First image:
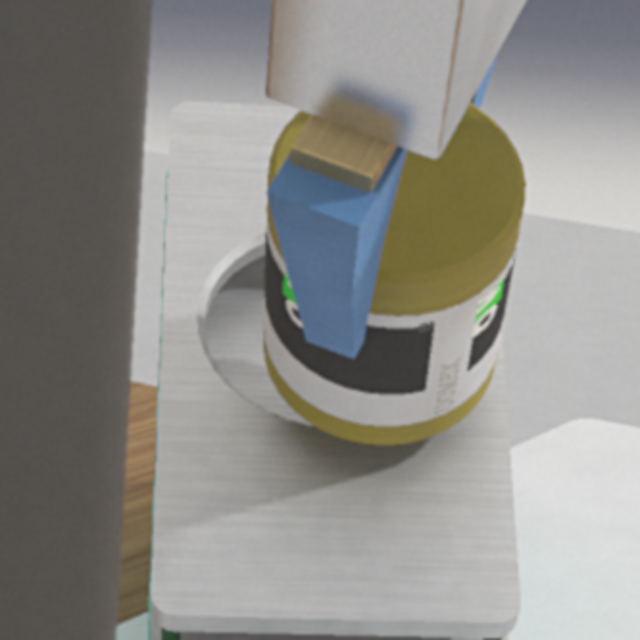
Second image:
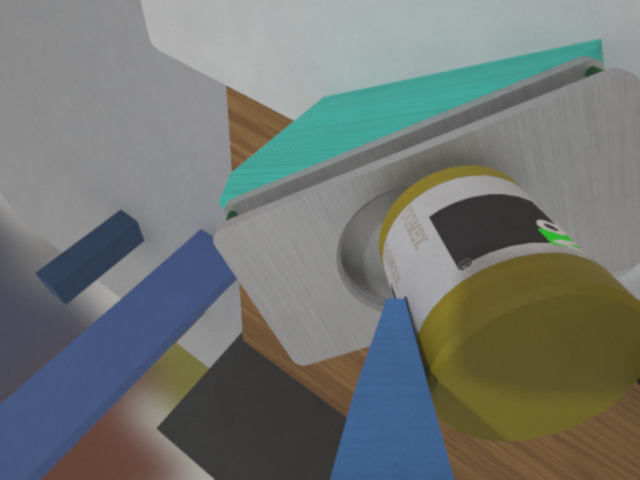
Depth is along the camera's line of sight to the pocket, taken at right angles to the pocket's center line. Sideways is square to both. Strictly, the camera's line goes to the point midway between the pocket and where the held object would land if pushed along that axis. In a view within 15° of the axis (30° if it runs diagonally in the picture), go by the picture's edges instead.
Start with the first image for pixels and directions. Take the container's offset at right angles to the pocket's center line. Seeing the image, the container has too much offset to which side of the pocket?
The right
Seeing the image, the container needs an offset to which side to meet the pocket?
The left
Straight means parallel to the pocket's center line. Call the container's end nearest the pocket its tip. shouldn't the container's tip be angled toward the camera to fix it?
yes
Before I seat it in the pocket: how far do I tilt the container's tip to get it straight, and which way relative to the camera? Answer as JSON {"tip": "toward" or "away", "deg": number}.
{"tip": "toward", "deg": 4}
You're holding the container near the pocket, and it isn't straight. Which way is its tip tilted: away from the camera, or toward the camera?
away
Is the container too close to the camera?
Yes.
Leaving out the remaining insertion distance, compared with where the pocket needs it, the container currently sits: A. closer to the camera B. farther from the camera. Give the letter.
A
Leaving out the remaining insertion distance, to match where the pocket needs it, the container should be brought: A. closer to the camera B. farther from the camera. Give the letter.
B
